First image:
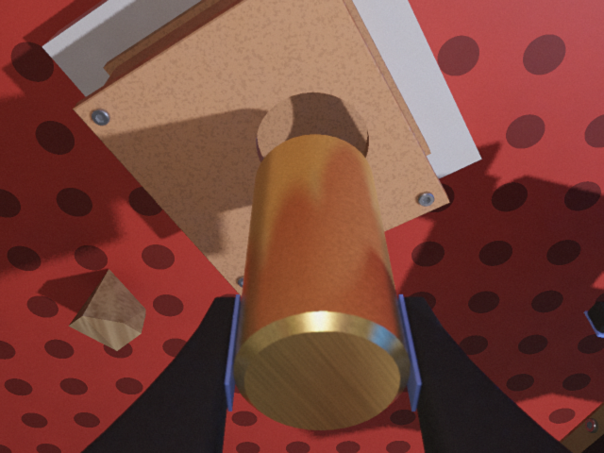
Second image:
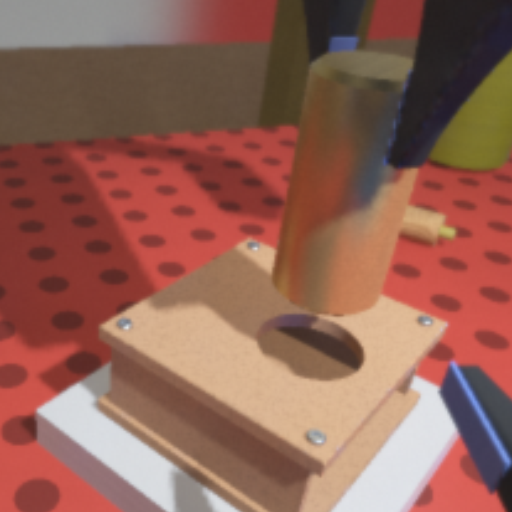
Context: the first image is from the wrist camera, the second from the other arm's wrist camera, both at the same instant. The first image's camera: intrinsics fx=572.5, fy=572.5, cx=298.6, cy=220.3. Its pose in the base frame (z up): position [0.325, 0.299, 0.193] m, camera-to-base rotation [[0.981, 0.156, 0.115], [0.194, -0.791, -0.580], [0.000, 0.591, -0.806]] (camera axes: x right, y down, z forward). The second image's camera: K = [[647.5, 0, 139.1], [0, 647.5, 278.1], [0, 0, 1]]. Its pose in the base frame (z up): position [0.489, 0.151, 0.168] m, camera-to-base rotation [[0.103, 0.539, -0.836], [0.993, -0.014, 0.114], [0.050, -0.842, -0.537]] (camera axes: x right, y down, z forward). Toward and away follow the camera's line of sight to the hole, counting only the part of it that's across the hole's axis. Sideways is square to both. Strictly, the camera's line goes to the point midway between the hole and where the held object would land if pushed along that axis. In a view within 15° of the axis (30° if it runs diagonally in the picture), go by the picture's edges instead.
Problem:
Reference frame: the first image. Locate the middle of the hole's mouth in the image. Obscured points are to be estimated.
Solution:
(312, 145)
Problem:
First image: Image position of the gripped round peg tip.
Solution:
(314, 183)
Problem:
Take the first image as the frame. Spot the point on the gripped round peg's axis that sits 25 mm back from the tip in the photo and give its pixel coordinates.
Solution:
(316, 245)
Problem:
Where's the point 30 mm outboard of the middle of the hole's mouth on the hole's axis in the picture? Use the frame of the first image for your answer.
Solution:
(314, 206)
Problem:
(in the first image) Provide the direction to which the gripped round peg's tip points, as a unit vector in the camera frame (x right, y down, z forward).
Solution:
[0.00, -0.59, 0.81]
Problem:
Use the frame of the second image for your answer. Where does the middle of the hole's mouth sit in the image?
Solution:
(309, 344)
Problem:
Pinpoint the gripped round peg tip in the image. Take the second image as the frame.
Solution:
(323, 289)
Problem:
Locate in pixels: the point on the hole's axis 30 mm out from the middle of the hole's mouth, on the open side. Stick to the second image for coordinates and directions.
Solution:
(330, 258)
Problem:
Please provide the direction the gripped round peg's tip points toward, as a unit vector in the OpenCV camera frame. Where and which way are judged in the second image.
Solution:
[-0.05, 0.84, 0.54]
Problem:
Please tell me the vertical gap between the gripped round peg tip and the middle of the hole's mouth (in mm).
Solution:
19.9 mm
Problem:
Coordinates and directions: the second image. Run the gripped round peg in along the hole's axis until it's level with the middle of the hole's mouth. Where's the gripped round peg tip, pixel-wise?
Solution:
(309, 344)
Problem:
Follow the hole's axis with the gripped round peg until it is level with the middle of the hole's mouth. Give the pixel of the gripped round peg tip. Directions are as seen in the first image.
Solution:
(312, 145)
